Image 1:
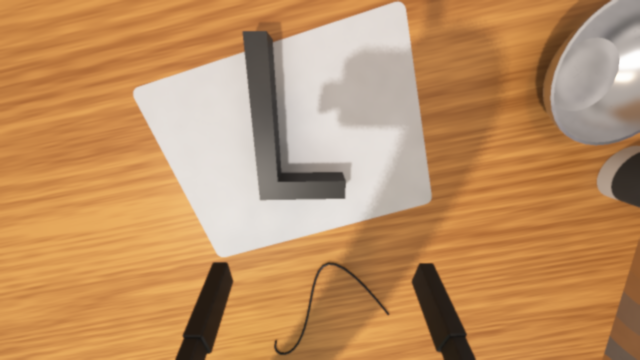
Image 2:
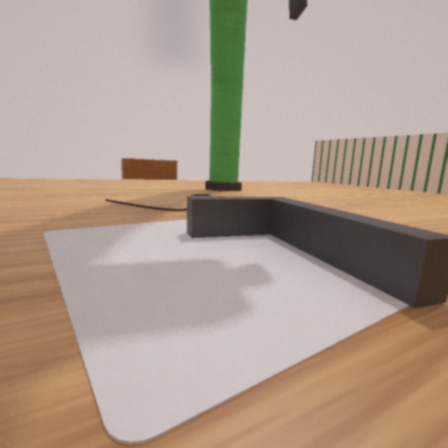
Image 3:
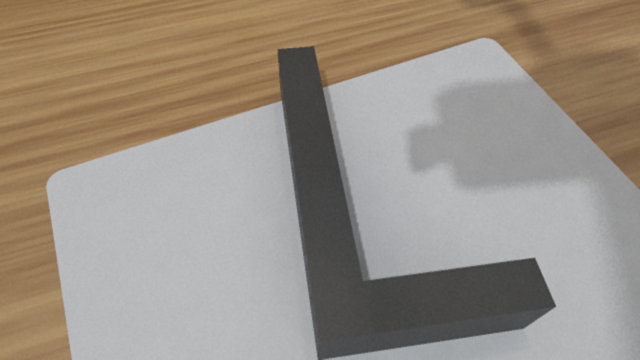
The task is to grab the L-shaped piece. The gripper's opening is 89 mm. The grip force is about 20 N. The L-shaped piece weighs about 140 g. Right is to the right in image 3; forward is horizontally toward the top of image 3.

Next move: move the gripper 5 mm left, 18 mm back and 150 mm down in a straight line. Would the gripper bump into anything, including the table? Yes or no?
Yes
